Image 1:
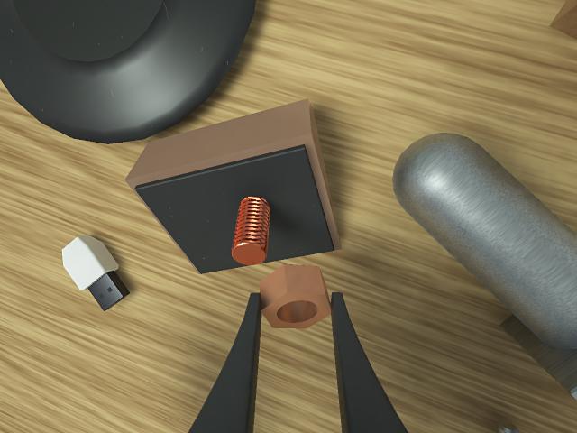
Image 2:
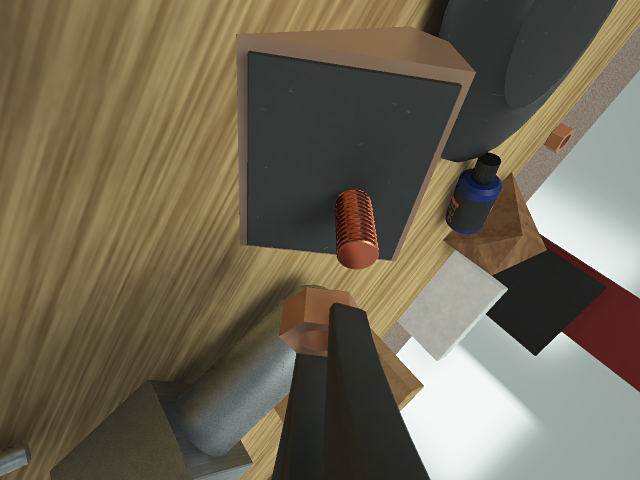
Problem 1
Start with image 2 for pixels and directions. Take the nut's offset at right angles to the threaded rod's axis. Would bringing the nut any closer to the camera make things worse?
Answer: No

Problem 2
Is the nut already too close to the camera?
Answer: No

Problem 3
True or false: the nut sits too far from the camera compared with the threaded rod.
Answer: True

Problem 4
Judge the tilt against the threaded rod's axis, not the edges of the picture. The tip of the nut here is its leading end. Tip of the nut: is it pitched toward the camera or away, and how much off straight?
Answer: Toward, 5.9°

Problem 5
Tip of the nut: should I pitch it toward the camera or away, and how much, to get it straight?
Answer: Away, 5.9°

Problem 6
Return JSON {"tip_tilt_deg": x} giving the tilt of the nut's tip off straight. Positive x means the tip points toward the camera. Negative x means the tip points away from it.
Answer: {"tip_tilt_deg": 5.9}

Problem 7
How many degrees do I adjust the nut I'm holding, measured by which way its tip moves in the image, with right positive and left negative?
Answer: -2.9°

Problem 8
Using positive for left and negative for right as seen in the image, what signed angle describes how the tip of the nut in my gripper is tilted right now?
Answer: -2.9°

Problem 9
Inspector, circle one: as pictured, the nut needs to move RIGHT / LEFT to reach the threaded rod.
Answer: Right
